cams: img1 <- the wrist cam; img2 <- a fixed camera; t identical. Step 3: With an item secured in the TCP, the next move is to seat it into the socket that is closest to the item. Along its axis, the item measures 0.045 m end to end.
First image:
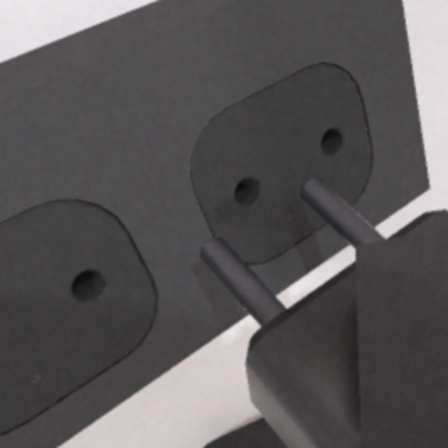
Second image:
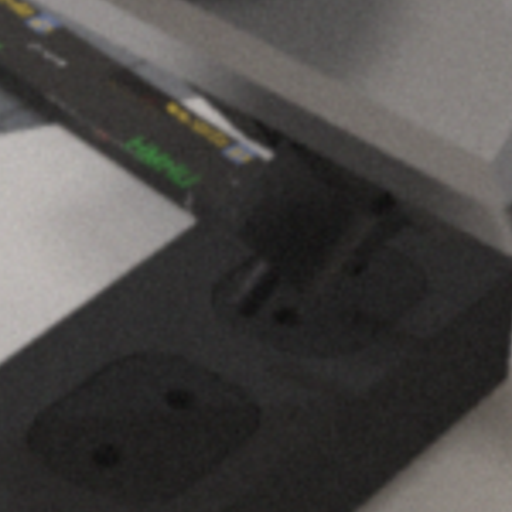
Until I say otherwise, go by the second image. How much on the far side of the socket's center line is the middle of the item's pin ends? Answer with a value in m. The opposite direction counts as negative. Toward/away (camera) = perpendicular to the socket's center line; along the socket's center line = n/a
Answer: -0.0105

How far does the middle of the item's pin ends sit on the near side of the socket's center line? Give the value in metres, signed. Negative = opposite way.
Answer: +0.0105

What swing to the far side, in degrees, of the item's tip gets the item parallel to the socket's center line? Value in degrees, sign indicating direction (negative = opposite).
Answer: -15

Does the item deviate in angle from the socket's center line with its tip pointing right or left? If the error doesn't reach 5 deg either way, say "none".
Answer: Left

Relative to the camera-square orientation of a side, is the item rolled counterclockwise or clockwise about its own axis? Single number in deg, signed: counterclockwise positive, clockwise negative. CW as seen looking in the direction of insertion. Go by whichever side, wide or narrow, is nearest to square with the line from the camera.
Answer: -12
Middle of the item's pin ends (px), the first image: (261, 215)
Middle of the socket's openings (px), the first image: (292, 166)
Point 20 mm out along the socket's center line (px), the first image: (369, 196)
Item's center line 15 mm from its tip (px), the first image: (324, 279)
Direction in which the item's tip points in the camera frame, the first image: [-0.64, -0.64, 0.41]
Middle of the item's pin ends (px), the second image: (278, 281)
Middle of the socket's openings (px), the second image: (320, 290)
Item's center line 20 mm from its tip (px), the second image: (327, 214)
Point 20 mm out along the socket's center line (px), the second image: (329, 195)
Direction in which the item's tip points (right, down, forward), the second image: [-0.48, 0.57, 0.66]
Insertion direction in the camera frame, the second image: [-0.14, 0.82, 0.56]
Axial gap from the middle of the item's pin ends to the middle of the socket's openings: 0.0088 m
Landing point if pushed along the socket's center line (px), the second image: (274, 323)
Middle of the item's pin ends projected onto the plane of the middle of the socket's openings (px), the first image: (232, 199)
